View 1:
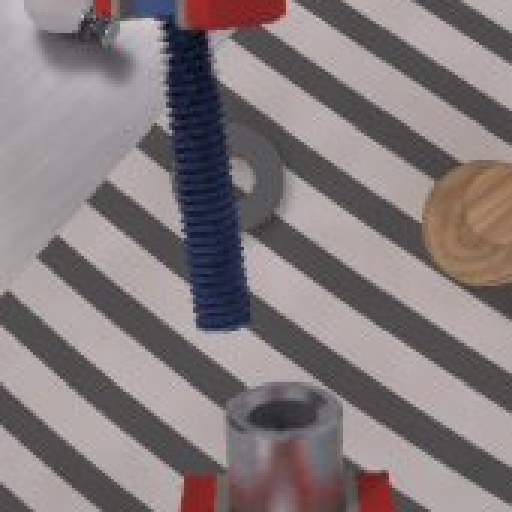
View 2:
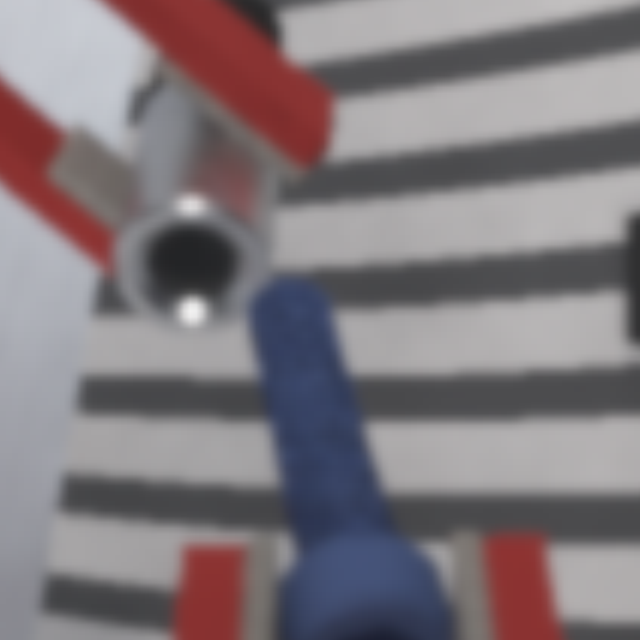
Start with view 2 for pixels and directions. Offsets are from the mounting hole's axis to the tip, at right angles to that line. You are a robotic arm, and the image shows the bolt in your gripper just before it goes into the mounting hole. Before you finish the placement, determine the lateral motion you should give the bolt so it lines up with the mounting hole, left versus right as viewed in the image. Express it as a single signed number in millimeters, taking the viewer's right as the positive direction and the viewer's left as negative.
-7.0 mm
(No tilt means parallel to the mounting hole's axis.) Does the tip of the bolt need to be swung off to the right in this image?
Yes.
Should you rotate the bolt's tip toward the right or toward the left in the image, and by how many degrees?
Toward the right, 7.6°
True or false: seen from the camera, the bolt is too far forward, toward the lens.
True
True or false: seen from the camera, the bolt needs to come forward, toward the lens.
False
